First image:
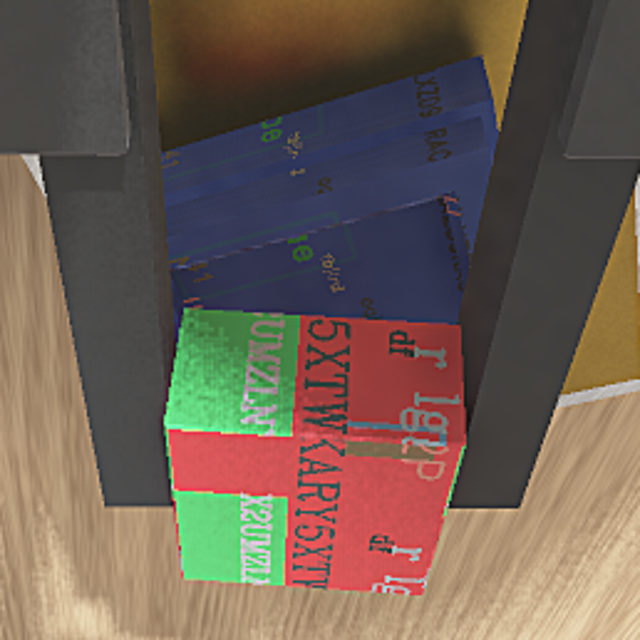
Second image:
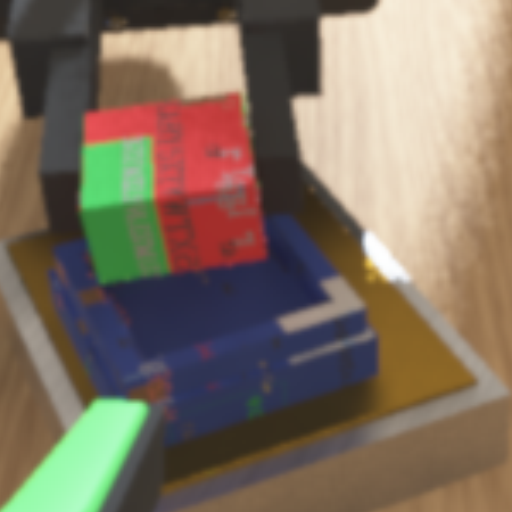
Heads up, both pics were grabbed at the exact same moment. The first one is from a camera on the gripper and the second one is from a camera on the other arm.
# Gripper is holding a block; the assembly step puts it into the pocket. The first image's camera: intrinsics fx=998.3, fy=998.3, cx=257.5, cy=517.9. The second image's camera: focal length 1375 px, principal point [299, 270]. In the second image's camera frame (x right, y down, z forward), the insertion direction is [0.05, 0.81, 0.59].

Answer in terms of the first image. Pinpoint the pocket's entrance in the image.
[334, 351]
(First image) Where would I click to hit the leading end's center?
[314, 404]
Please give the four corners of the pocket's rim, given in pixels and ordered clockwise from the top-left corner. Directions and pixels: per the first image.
[156, 281], [445, 203], [490, 412], [250, 464]
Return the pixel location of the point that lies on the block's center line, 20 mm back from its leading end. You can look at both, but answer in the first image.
[307, 510]
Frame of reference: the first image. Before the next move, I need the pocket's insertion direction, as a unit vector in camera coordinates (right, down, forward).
[0.01, -0.79, 0.62]
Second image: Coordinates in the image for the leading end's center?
[180, 220]
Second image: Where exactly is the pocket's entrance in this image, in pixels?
[203, 276]
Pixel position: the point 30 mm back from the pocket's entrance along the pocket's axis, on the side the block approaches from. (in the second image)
[191, 172]
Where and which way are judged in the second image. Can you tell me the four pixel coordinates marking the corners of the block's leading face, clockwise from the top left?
[104, 186], [252, 163], [264, 258], [102, 283]
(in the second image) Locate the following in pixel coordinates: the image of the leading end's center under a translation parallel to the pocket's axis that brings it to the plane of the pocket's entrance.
[186, 271]
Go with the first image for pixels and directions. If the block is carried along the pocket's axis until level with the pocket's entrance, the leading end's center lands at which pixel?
[312, 339]
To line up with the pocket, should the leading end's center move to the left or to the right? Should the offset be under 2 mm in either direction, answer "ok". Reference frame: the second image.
right
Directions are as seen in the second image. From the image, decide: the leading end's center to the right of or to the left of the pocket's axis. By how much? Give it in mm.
left, 4 mm
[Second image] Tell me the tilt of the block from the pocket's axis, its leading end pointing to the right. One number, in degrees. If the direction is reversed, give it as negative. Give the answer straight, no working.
4
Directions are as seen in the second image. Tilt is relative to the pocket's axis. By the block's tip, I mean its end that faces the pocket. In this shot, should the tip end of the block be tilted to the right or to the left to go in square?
It should be tilted to the left.
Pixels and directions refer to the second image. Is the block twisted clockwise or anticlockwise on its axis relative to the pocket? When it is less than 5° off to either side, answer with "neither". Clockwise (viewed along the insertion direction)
clockwise
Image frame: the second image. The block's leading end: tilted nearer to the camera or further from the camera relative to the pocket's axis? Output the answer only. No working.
further
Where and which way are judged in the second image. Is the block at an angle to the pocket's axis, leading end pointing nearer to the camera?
no
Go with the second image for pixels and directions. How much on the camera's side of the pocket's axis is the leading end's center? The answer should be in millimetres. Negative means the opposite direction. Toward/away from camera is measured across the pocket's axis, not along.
-3
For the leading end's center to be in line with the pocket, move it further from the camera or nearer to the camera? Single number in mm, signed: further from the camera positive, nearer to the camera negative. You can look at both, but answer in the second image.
-3
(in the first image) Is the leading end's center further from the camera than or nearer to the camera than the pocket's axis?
nearer
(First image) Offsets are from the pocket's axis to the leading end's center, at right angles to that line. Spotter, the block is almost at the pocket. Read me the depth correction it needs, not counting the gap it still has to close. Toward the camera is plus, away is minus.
-3 mm
